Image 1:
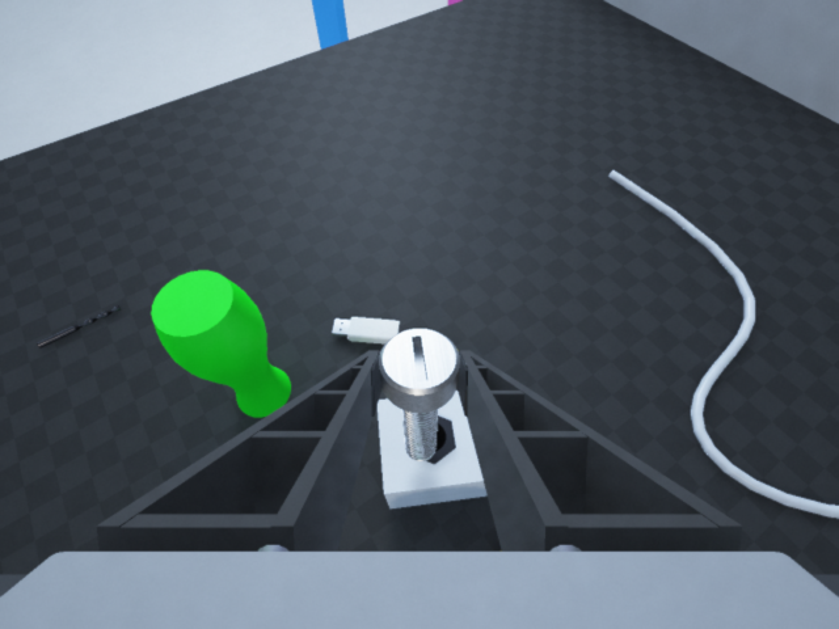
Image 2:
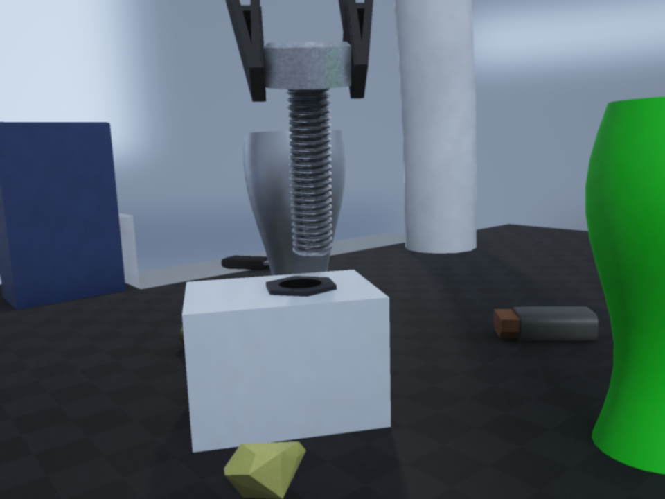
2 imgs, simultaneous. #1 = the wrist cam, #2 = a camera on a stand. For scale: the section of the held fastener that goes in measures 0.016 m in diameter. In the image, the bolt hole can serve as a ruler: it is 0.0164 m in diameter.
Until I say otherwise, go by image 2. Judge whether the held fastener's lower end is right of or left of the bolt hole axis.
right

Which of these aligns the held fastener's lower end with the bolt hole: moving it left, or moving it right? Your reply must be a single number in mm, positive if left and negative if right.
5.2

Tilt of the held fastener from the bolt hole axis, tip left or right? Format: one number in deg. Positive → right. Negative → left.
0

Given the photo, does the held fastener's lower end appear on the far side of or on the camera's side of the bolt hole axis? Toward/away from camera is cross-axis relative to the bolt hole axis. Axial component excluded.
far side

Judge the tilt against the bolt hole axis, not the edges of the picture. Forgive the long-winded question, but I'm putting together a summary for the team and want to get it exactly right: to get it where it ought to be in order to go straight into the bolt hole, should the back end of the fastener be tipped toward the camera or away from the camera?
Away

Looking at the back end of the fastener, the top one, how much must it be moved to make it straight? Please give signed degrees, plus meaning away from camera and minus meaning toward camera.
+10°
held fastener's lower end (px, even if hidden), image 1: (420, 447)
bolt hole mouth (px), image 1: (430, 436)
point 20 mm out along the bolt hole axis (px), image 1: (431, 424)
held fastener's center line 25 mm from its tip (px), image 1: (420, 423)
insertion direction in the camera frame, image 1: [0.01, 0.53, 0.85]
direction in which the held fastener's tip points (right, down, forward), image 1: [0.01, 0.66, 0.75]
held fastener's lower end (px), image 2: (312, 250)
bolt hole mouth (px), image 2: (300, 283)
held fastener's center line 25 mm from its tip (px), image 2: (311, 187)
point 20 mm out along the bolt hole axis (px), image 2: (298, 230)
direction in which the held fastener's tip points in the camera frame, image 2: [0.02, 0.94, 0.34]
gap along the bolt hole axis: 10.9 mm
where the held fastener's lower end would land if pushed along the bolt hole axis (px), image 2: (313, 277)
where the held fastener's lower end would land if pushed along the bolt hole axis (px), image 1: (420, 452)
